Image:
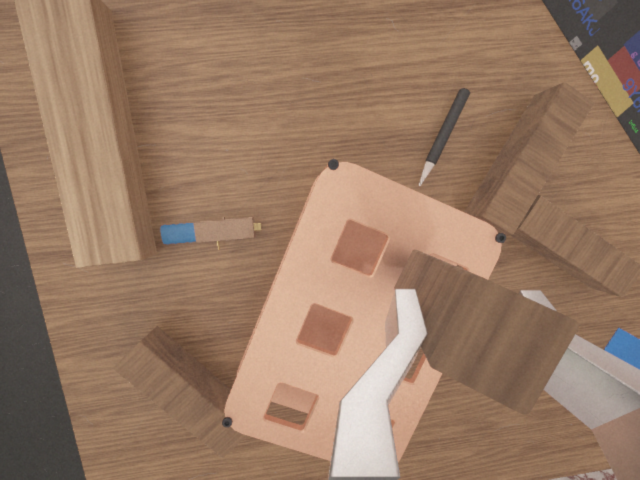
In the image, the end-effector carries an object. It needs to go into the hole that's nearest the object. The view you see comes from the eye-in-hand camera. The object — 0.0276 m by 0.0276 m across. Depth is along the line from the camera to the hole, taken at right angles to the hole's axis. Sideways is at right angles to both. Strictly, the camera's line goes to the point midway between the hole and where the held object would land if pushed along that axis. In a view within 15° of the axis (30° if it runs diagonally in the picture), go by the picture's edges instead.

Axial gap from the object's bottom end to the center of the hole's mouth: 14 mm

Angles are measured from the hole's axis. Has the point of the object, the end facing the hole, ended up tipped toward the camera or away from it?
Away from it

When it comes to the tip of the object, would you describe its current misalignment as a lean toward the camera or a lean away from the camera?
Away

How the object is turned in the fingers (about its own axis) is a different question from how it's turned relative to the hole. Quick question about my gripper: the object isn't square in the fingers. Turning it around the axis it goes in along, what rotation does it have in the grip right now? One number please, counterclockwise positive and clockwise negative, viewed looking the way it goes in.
-24.6°

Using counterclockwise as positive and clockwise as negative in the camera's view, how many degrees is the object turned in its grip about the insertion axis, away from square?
-24.6°
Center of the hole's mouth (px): (441, 281)
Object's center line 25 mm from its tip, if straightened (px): (445, 292)
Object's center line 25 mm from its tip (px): (434, 287)
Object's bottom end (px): (424, 279)

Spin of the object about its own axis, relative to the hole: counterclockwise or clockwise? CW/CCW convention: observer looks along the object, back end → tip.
Clockwise
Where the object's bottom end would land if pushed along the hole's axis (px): (415, 273)
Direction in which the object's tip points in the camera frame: [0.15, -0.04, 0.99]

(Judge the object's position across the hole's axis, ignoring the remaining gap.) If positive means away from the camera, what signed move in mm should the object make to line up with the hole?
+18 mm

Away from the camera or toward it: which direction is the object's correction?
Away from the camera.
